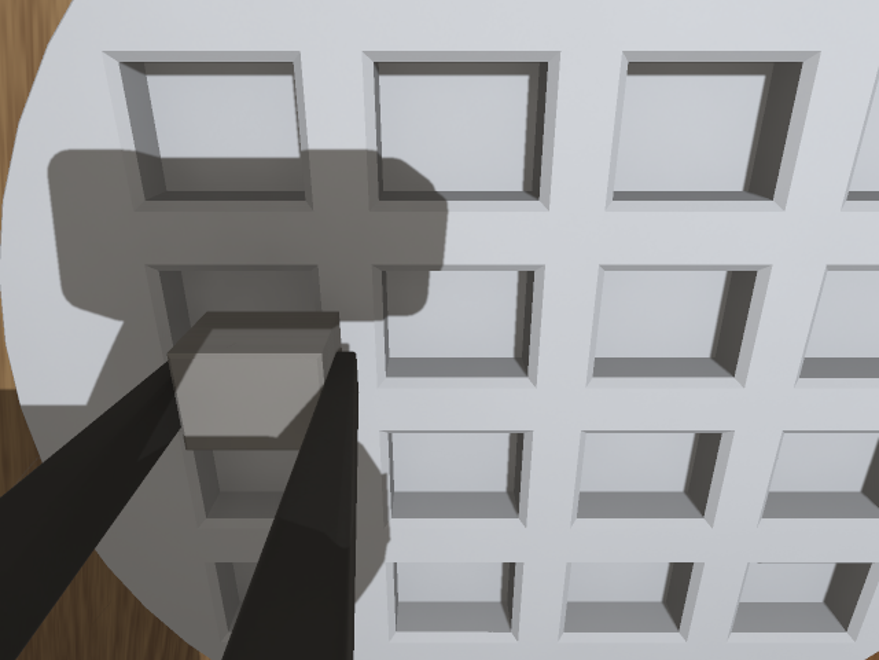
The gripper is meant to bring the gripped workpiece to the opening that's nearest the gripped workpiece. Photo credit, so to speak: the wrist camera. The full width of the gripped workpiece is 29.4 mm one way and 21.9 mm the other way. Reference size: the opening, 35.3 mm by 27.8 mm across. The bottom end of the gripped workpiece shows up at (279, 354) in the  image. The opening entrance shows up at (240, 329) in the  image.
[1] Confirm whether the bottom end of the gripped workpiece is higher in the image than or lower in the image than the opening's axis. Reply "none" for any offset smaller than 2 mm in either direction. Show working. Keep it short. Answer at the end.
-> Leading end at (279, 354), opening at (240, 329)
Gap along the axis ≈ 5.7 mm
Pushed straight in, it lands at (284, 344)
Its miss has a component of 14.6 px down in the image
Scale that way ≈ 3.87 px/mm
Offset = 14.6 / 3.87 = 3.8 mm
Final answer: Lower
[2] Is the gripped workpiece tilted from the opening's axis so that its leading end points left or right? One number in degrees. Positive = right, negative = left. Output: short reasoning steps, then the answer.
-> Leading end at (279, 354)
20 mm back along its center line: (254, 397)
If it were straight, that would be at (254, 397)
The difference has a component of 0.0 px right
At about 5.0 px/mm, that's 0.0 / 5.0 = 0.0 mm
Its tail end leans asin(0.0 / 20) = 0° that way
Final answer: 0
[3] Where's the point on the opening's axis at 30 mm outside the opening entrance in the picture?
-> (192, 391)
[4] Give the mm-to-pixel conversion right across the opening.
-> 4.2
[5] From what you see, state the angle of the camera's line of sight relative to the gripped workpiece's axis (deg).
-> 29 degrees
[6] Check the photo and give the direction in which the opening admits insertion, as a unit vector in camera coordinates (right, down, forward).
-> [0.00, -0.40, 0.92]
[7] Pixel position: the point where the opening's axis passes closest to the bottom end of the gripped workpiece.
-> (232, 339)
